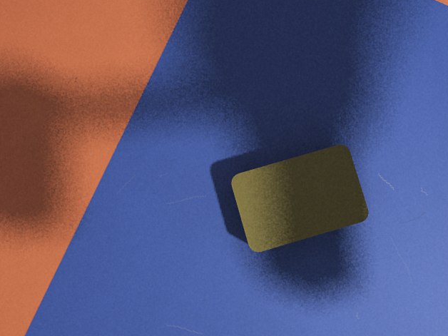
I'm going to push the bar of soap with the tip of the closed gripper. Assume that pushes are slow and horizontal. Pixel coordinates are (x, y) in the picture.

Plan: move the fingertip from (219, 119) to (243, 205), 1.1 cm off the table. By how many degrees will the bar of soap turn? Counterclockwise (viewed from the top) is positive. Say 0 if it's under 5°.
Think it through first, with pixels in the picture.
In the picture, it goes mostly down.
The center of mass is at (297, 197).
The push's line passes left of the center of mass.
Pushing down, left of the center of mass, turns it counterclockwise.
Answer: 30
